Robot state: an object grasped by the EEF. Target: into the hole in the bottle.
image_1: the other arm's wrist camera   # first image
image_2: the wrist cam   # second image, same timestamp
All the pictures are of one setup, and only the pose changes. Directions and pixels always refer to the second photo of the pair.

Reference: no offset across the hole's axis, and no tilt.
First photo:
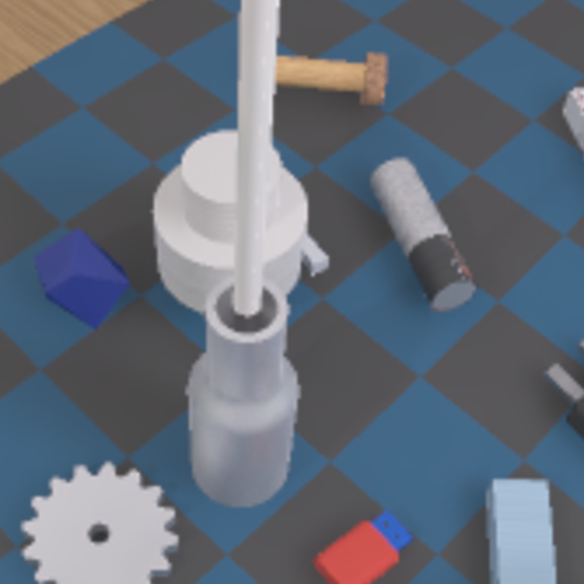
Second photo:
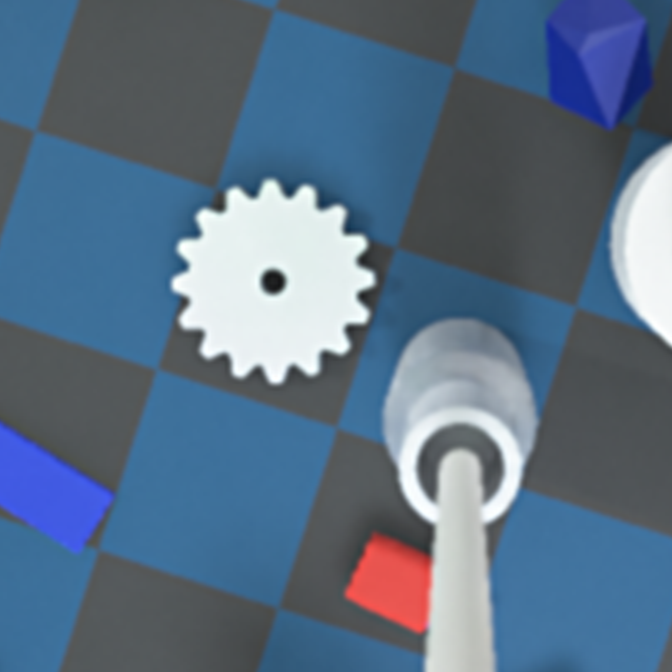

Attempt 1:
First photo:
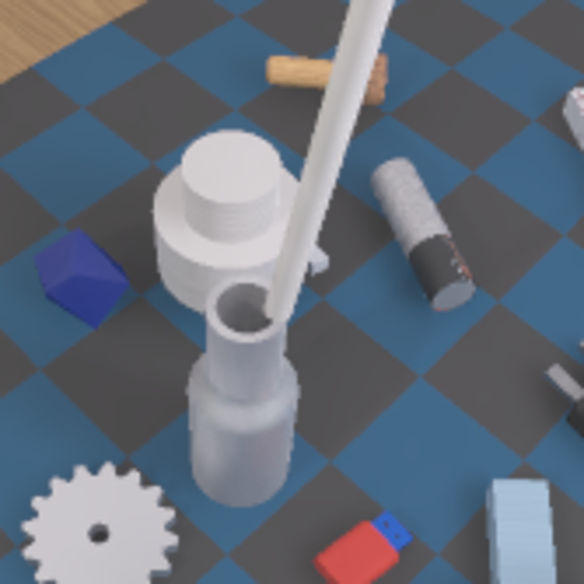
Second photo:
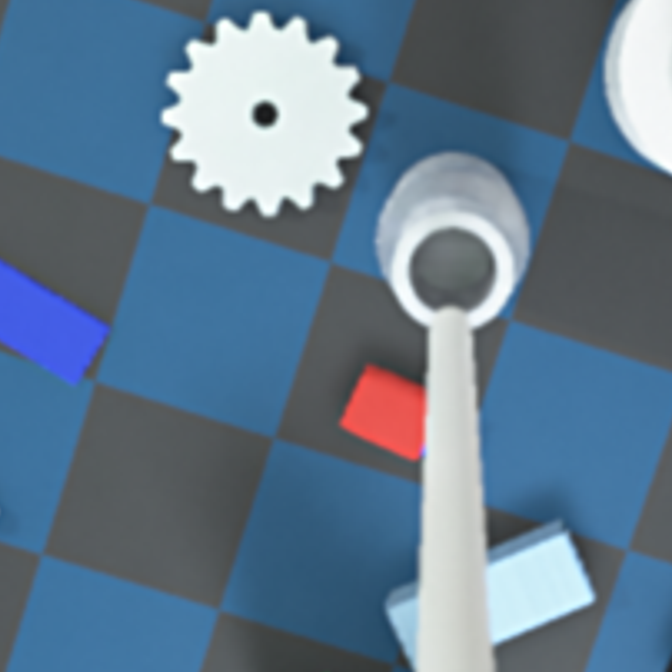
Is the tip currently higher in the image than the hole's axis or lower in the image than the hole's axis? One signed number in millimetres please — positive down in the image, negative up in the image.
+9.8
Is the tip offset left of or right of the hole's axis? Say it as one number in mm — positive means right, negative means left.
-0.5
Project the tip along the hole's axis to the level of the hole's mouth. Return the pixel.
(450, 320)

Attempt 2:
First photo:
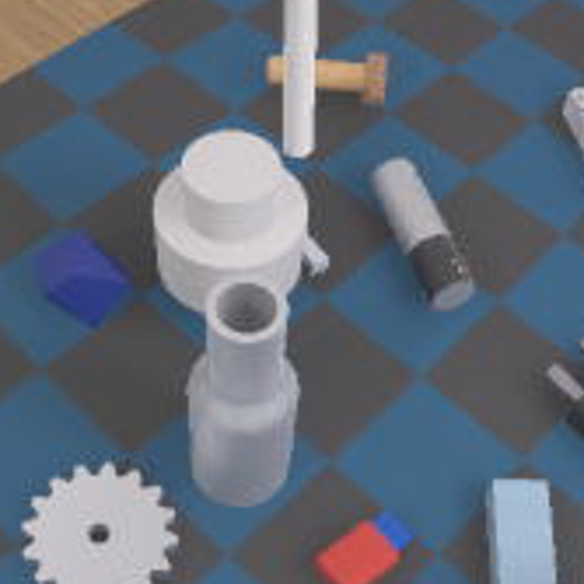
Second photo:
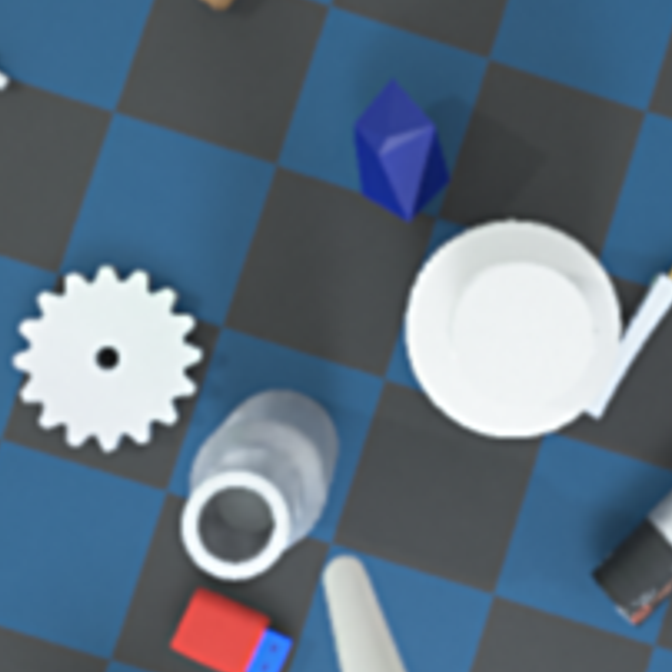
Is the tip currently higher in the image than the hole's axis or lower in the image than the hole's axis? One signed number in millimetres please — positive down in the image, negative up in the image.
+0.6
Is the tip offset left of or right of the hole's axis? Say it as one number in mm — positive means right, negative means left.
+26.5
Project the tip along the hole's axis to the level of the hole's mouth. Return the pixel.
(352, 525)

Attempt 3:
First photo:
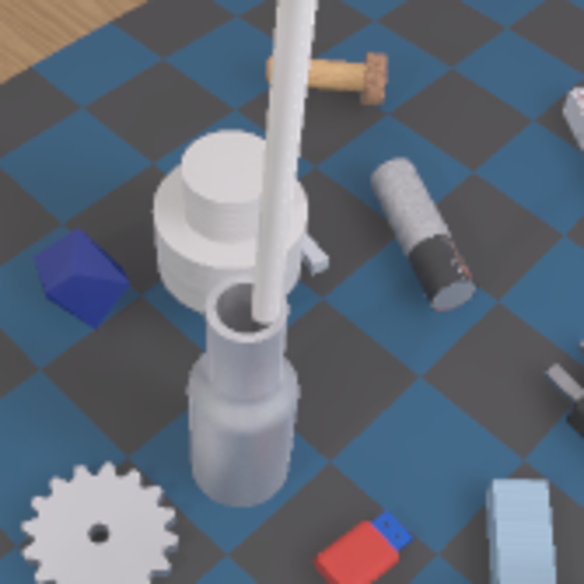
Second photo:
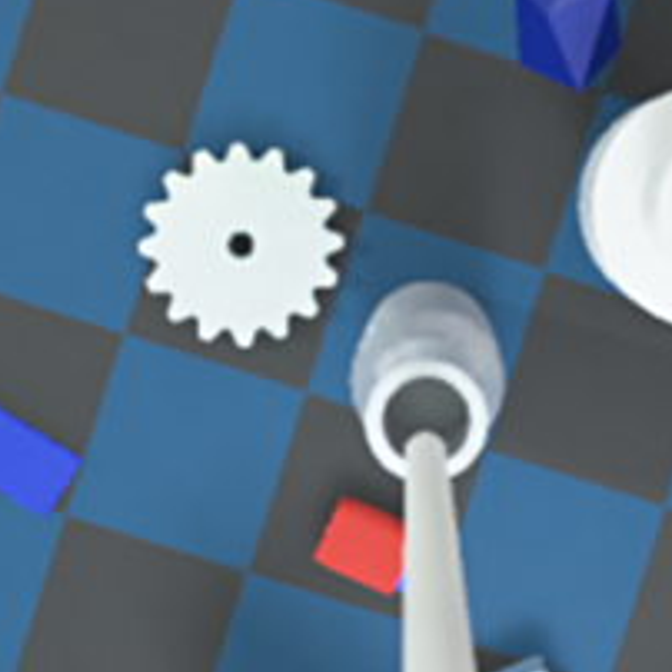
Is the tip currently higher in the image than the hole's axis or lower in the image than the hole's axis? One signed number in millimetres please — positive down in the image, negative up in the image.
+5.8
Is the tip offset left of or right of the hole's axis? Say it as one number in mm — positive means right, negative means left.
-0.2
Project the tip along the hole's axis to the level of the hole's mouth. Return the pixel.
(425, 450)

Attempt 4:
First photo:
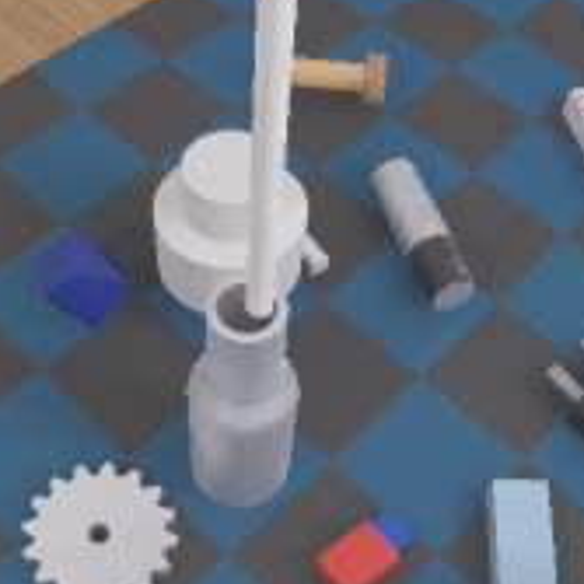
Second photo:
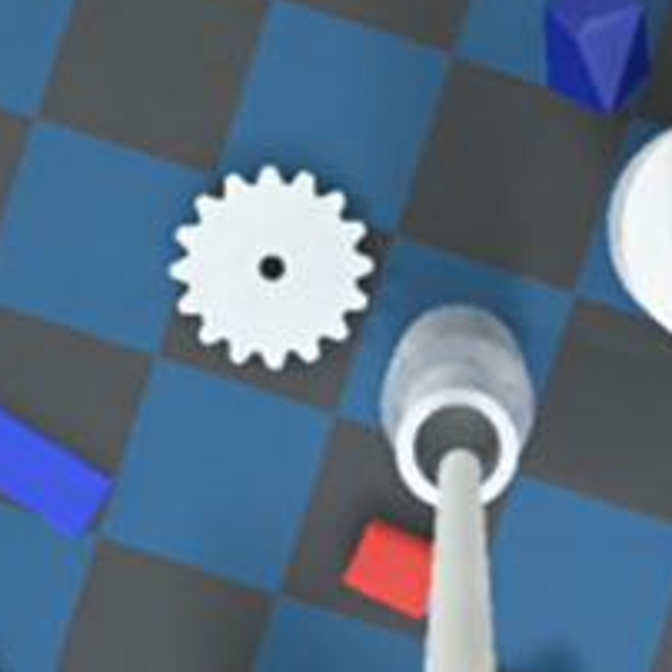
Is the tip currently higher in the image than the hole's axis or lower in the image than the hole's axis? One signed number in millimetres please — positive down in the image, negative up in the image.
+3.6
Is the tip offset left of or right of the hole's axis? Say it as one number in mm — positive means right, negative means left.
+0.6
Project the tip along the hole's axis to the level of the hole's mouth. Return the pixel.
(460, 466)

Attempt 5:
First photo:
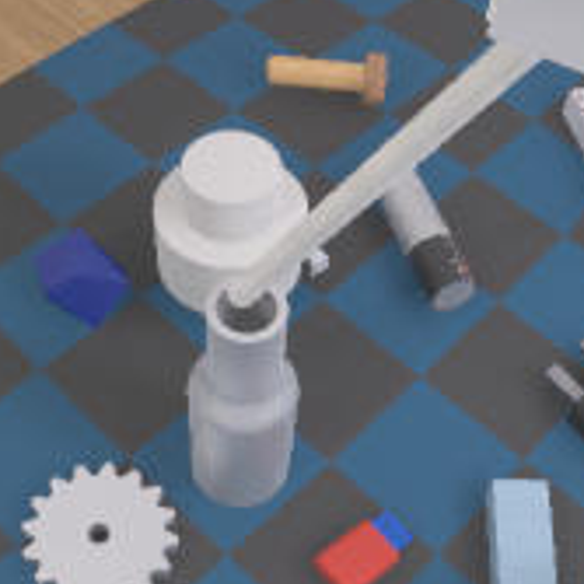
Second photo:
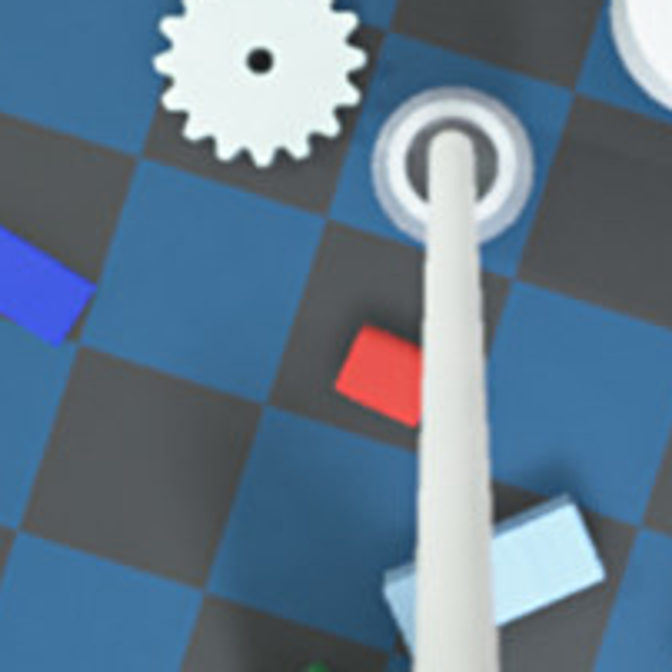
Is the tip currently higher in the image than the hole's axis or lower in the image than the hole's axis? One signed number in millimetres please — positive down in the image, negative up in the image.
-2.3
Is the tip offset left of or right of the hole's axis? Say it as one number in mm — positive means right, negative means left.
0.0
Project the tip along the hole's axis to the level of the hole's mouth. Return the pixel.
(451, 151)
